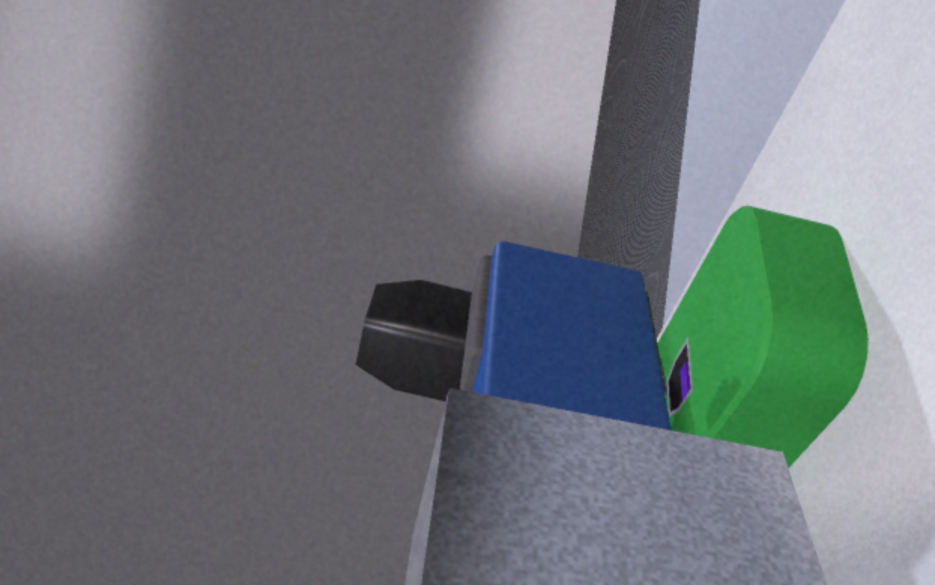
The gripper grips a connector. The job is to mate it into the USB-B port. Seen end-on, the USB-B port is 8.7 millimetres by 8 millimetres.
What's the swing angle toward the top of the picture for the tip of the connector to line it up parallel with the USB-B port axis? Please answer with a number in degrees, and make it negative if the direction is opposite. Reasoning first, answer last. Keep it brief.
Tip at (656, 393)
30 mm back along its center line: (461, 347)
If it were straight, that would be at (460, 354)
The difference has a component of 7.6 px toward the top of the picture
At about 6.93 px/mm, that's 7.6 / 6.93 = 1.1 mm
Its tail end leans asin(1.1 / 30) = 2° that way, so its tip points toward the bottom of the picture
So: 2

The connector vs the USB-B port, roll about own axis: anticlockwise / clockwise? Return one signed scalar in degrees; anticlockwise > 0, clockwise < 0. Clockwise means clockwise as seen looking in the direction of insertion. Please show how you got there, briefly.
Across its tip, its midline runs from (648, 410) to (665, 375)
Matched to the USB-B port, that would run from (647, 407) to (665, 379)
So it's rolled about 13° anticlockwise
So: 13
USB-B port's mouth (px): (679, 381)
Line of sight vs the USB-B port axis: 71 degrees
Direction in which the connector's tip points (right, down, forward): [0.96, 0.24, 0.15]
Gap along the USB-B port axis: 3.1 mm
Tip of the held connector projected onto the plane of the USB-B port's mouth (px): (676, 397)
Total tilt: 2 degrees
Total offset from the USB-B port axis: 2.5 mm
